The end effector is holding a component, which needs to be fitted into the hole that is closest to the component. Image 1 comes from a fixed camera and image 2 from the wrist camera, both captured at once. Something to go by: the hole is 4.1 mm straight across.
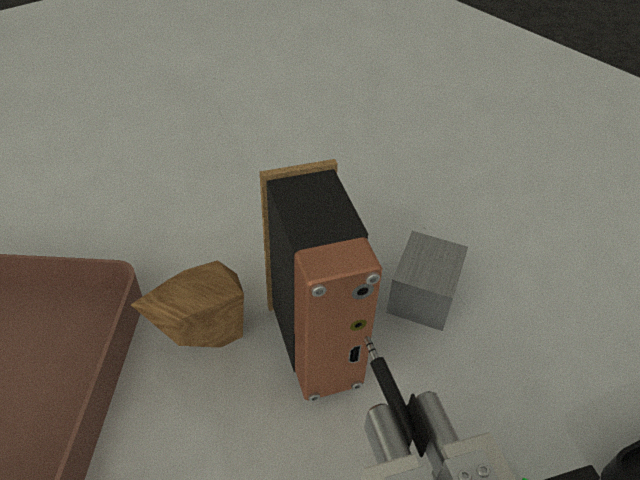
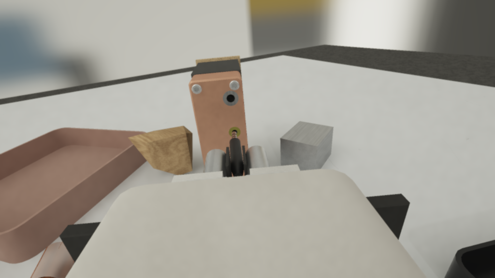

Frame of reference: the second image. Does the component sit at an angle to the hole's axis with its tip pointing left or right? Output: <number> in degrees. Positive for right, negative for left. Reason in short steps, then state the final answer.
Tip at (234,133)
30 mm back along its center line: (236,154)
If it were straight, that would be at (235,154)
The difference has a component of 0.8 px right
At about 1.66 px/mm, that's 0.8 / 1.66 = 0.5 mm
Its back end leans asin(0.5 / 30) = 1° that way, so its tip points left
Answer: -1
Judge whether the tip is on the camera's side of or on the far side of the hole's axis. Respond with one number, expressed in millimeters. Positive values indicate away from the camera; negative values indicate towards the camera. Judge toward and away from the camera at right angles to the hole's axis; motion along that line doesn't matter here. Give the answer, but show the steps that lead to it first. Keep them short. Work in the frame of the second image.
The second image: tip at (234,133), hole at (234,132)
The first image: tip at (366,337), hole at (358,325)
Let g be the gap along the axis, d the offset away from the second image's camera, and s the offset to the right in the second image
s ≈ -0.5 mm
In the second image it looks 0.7 mm out along the axis: 0.43 g + 0.9 d = 0.7
In the first image it looks 7.1 mm out along the axis: 0.85 g + 0.5 d + 0.19 s = 7.1
Solving: g = 11.1 mm, d = -4.5 mm
Answer: -4.5
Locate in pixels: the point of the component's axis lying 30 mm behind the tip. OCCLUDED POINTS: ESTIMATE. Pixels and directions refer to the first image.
(390,390)
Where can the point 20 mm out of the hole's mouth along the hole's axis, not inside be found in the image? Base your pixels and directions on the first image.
(372,357)
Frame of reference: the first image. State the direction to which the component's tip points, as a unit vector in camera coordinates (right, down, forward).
[-0.32, -0.69, 0.65]
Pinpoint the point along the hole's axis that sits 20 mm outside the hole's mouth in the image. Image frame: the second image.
(235,144)
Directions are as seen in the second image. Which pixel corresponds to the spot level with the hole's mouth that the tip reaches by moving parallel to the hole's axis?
(233,126)
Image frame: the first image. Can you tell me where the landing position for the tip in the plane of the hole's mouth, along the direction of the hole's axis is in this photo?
(358,320)
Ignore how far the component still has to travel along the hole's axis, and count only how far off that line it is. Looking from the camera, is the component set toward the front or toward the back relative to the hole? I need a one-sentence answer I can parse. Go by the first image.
It is set toward the front.
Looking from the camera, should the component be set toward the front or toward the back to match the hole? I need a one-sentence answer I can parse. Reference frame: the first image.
It should be set toward the back.
